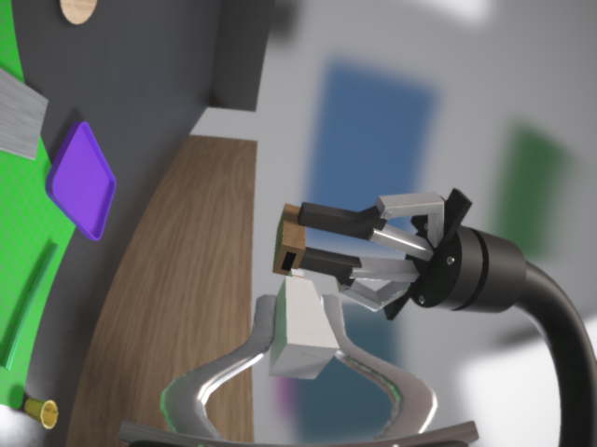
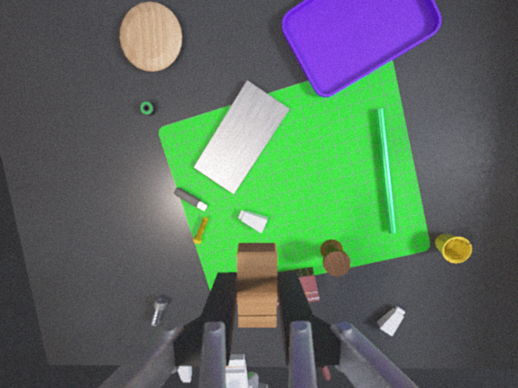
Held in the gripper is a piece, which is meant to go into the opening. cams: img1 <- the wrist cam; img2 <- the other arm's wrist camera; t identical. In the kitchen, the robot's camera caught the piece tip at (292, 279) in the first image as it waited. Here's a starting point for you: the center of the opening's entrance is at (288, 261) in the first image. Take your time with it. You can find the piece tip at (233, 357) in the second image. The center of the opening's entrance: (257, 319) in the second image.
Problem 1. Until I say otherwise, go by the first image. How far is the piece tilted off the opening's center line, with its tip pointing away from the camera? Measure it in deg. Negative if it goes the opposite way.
0

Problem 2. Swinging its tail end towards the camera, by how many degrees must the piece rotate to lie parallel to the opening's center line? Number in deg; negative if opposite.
0

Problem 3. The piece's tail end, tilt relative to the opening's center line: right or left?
right

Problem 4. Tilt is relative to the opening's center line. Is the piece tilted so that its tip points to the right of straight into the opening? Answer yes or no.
no

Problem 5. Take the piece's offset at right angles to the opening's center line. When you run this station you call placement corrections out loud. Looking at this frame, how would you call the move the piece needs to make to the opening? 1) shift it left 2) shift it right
1

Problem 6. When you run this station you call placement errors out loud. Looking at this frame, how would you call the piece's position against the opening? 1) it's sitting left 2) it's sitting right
2

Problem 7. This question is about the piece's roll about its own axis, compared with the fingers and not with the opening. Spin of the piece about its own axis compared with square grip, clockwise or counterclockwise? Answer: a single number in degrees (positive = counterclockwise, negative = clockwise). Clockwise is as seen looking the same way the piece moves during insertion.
-20

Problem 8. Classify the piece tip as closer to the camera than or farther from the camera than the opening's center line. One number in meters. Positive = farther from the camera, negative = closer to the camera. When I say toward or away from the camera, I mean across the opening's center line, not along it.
-0.013
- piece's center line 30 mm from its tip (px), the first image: (299, 344)
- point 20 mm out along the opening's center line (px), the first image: (287, 291)
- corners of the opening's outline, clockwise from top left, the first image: (286, 251), (296, 253), (289, 271), (280, 269)
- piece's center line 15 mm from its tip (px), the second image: (233, 380)
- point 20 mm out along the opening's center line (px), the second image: (257, 350)
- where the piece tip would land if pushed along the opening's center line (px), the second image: (232, 317)
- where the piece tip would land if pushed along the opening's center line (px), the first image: (293, 240)
